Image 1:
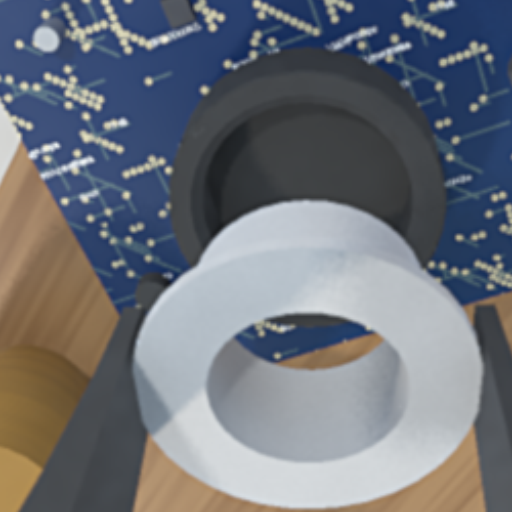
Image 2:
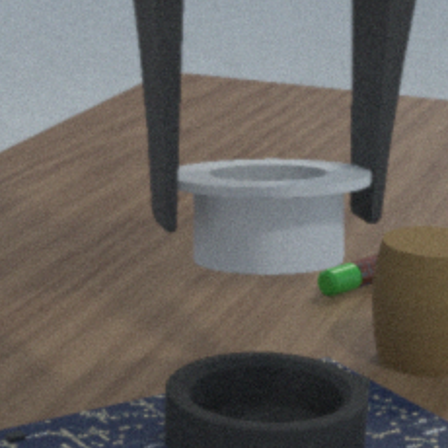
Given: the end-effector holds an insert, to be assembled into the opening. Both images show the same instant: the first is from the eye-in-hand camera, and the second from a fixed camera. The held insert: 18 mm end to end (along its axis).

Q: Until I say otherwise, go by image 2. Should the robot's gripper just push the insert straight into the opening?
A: No. Tilt the insert's rear end 2.7 deg right and 6.8 deg to the near side, pivoting on its leading end. Move the insert 1 mm right. Then push it straight in.
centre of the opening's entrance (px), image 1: (307, 209)
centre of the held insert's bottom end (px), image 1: (309, 301)
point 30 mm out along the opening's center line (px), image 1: (301, 304)
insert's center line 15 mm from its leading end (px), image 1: (308, 374)
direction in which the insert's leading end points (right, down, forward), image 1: [-0.01, -0.66, 0.75]
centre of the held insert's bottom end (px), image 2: (268, 259)
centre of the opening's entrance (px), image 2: (267, 387)
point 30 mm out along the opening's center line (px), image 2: (273, 256)
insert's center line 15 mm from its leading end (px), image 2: (268, 188)
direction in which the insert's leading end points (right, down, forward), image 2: [0.01, 0.96, 0.28]
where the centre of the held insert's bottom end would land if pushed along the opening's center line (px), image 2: (262, 388)
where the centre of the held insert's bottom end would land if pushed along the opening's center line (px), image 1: (313, 208)
